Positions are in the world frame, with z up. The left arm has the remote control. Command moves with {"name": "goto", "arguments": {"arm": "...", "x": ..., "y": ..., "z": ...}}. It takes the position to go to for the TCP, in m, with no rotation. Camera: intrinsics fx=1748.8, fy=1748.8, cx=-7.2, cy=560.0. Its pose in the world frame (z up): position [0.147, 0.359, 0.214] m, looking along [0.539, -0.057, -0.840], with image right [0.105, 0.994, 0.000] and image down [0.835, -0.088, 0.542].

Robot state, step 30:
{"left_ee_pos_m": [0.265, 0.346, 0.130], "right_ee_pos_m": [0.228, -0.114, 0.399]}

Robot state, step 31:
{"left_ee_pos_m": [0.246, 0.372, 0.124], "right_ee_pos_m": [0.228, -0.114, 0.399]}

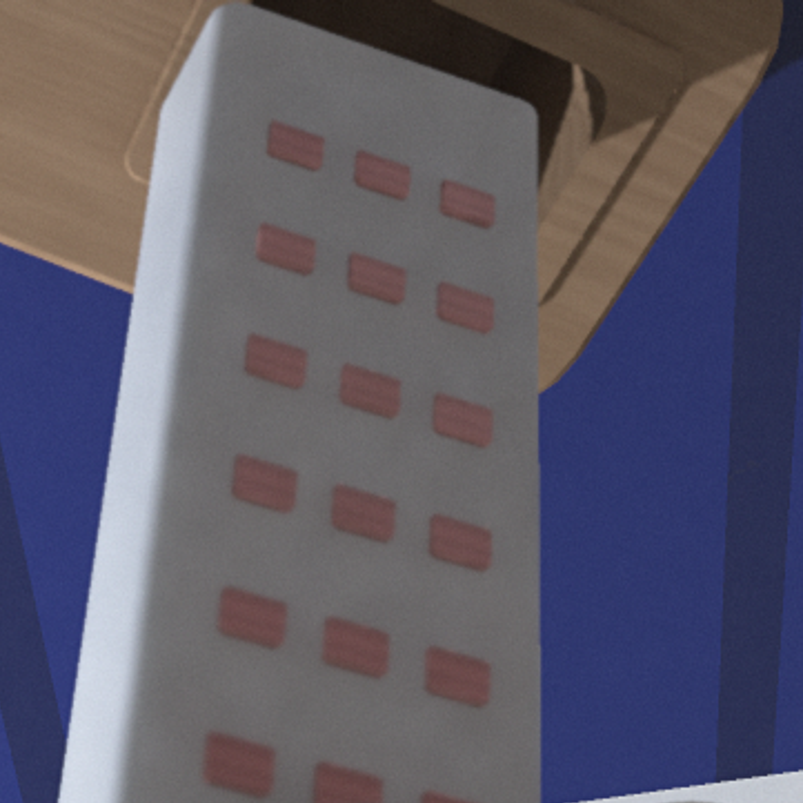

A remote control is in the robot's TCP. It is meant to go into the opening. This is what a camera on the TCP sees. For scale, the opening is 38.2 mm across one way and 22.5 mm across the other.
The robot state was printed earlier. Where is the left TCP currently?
[0.246, 0.372, 0.124]
